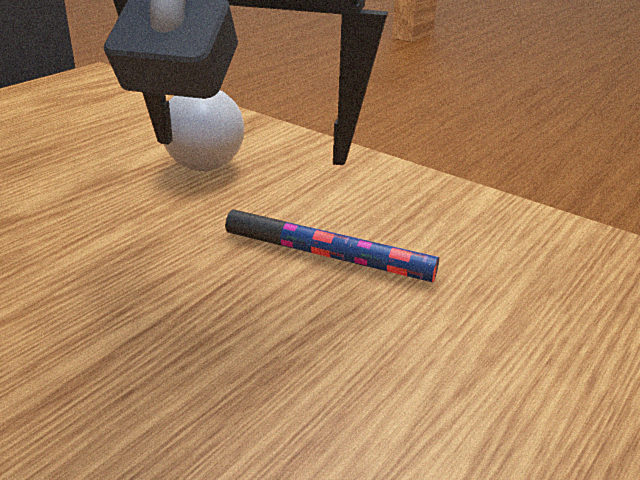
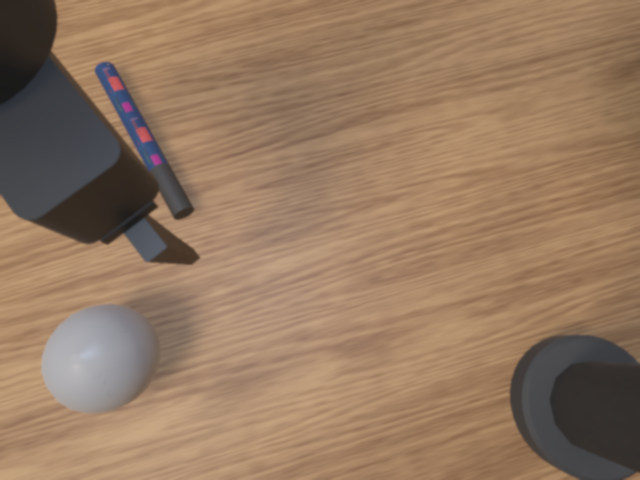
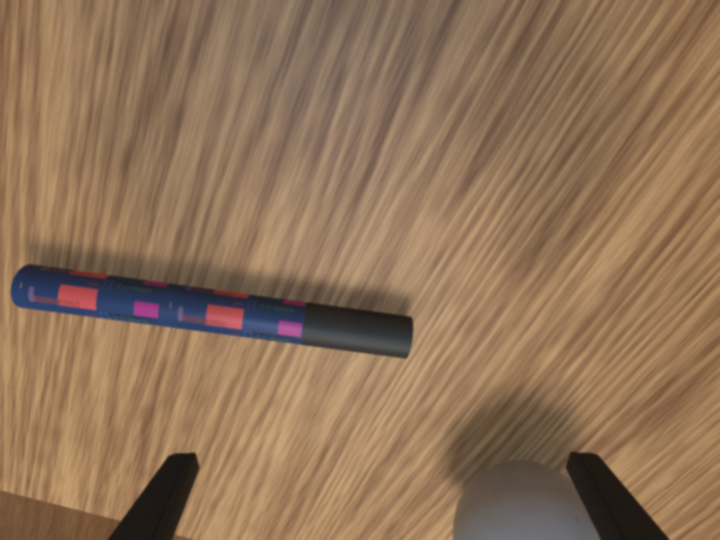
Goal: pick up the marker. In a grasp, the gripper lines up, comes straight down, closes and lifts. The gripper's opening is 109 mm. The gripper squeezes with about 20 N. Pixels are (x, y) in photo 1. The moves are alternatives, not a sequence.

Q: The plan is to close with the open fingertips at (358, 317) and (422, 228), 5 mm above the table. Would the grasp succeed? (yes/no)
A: yes

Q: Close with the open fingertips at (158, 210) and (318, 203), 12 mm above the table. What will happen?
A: The fingers miss it, and close on air.

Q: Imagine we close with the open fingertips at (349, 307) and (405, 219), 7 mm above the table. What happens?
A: It's held firmly, and lifts cleanly.

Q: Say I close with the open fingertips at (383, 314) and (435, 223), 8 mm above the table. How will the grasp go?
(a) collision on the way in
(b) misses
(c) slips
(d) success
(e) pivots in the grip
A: d

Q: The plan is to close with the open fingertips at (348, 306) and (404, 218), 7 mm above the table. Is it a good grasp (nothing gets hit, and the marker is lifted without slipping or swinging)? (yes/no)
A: yes

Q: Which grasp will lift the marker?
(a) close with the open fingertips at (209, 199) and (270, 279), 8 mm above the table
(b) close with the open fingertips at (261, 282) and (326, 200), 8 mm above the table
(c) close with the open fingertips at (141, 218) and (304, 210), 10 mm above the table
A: (b)
